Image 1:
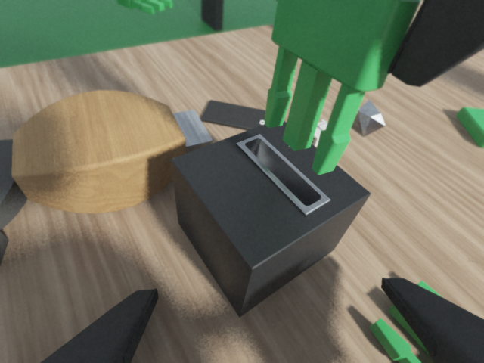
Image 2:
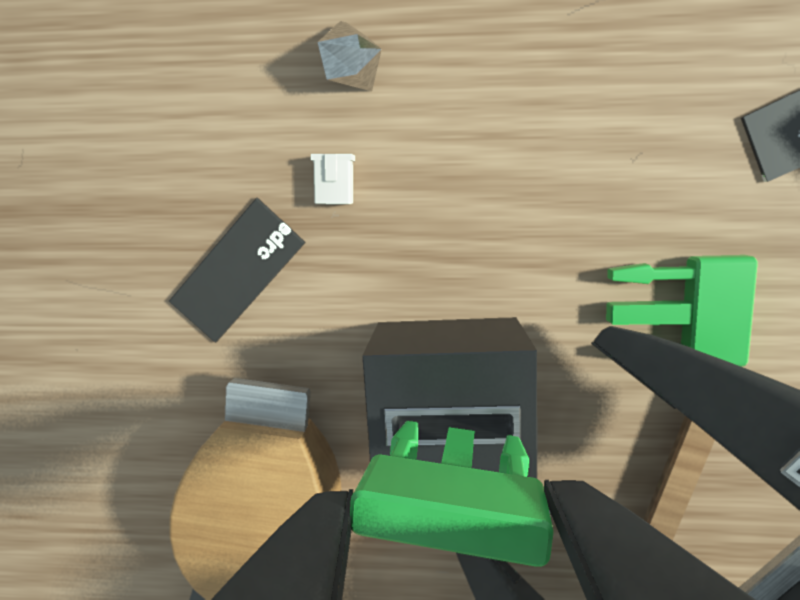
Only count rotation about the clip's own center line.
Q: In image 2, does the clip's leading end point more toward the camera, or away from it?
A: away
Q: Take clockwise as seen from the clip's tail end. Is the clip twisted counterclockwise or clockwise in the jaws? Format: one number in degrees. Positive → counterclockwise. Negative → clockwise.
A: -8.2
